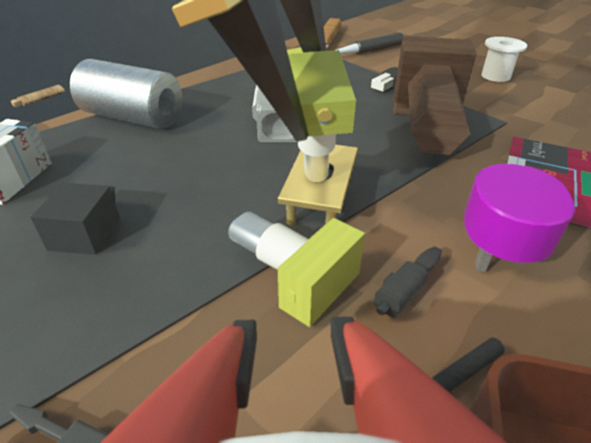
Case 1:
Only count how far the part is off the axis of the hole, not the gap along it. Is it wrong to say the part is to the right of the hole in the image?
Yes
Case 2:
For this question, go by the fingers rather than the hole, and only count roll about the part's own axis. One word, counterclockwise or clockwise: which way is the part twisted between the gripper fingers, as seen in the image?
counterclockwise
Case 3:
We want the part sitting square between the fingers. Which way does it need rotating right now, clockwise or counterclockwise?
It needs rotating clockwise, by 22°.
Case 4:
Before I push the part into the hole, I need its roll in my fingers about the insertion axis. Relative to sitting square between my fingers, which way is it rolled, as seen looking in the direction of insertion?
Counterclockwise
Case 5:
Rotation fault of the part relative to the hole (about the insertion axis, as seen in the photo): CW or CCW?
CCW
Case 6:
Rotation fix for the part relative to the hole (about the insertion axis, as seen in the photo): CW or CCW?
CW
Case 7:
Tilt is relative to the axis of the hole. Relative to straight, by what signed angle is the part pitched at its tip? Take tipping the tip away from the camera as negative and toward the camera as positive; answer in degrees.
-11°
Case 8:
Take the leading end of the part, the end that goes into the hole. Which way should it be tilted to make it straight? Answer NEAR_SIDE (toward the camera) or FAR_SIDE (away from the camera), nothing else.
NEAR_SIDE
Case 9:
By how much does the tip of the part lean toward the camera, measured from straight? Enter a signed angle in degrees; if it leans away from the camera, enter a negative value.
-11°
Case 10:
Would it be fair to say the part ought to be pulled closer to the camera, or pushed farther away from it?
pushed
